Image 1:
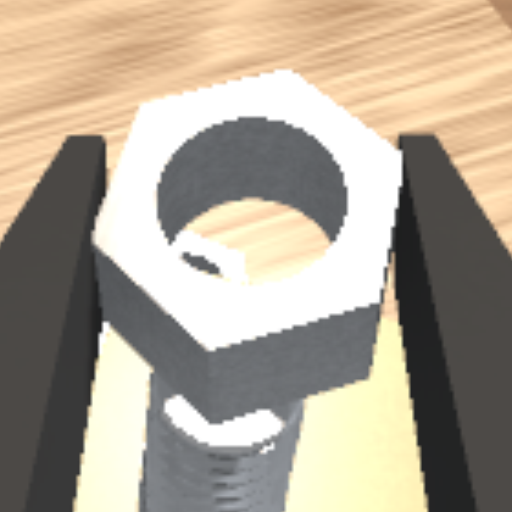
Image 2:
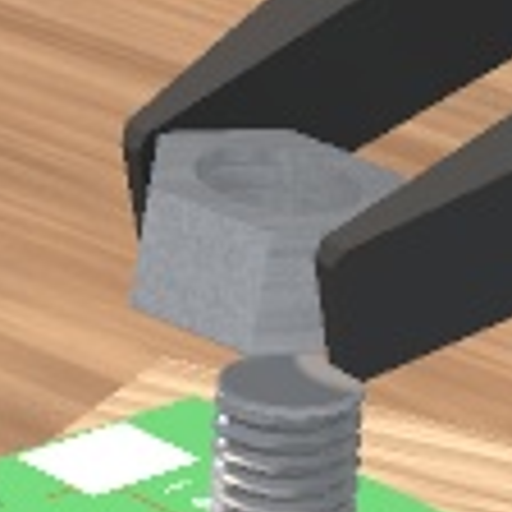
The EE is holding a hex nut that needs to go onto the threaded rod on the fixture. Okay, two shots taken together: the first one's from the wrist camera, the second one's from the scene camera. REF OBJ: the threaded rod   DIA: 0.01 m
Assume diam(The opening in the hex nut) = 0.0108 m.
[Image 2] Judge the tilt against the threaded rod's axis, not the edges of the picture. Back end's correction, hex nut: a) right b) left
b
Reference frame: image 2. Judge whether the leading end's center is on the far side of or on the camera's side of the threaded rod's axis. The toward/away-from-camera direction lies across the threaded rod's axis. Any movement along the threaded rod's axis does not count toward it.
Camera's side
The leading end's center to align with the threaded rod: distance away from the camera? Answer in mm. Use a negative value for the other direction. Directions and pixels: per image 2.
1.2
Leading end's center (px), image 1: (251, 278)
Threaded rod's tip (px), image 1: (229, 373)
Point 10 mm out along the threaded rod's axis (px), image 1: (244, 272)
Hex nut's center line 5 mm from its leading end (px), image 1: (252, 231)
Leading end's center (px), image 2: (255, 301)
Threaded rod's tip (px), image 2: (289, 379)
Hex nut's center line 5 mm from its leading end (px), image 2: (268, 230)
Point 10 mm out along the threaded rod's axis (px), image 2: (298, 235)
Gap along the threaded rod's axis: 5.8 mm
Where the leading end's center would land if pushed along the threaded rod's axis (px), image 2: (251, 384)
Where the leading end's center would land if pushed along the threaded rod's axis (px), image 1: (243, 334)
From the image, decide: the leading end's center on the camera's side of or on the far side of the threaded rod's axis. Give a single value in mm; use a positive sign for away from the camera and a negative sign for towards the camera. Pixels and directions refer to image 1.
2.7
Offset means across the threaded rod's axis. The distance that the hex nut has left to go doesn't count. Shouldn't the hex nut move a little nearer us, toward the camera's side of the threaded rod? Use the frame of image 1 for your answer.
Yes
